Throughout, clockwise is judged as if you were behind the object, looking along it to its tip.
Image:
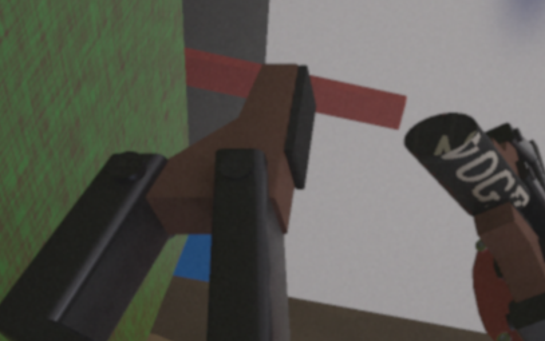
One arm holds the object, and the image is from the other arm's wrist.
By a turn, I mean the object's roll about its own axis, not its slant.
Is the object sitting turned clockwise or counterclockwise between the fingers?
counterclockwise
